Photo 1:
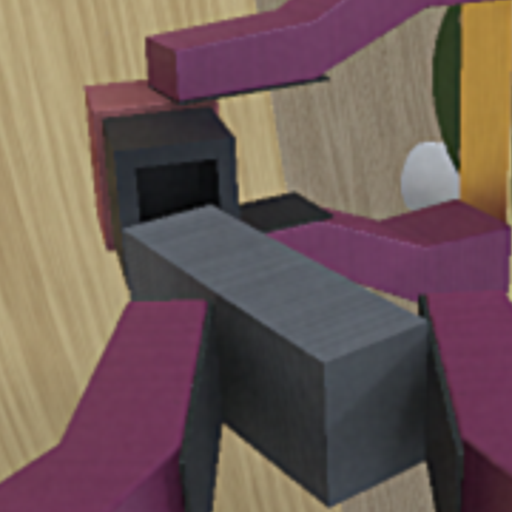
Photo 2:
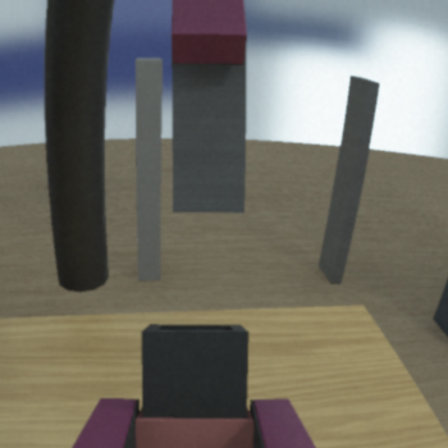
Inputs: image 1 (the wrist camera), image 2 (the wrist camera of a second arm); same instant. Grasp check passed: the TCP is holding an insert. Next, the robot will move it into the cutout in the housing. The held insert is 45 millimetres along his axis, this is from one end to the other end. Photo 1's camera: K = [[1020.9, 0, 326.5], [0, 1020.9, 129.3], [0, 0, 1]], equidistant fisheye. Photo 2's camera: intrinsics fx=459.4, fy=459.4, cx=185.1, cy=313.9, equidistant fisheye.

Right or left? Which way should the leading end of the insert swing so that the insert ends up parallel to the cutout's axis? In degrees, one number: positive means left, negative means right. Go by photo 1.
-18

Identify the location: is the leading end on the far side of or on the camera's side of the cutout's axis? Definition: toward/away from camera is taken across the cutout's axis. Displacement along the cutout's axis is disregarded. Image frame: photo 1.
Camera's side
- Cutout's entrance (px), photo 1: (180, 215)
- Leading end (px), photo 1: (173, 278)
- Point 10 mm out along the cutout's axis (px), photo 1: (191, 236)
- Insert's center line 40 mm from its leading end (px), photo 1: (351, 398)
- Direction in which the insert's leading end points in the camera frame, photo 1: [-0.60, -0.22, 0.77]
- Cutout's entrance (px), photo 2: (195, 327)
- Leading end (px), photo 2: (208, 208)
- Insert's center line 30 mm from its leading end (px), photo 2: (208, 97)
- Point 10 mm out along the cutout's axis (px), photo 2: (195, 288)
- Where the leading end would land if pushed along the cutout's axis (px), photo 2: (207, 325)
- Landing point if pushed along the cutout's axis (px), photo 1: (141, 200)

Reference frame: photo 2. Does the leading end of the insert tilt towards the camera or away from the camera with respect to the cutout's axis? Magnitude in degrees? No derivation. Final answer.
Away, 19°
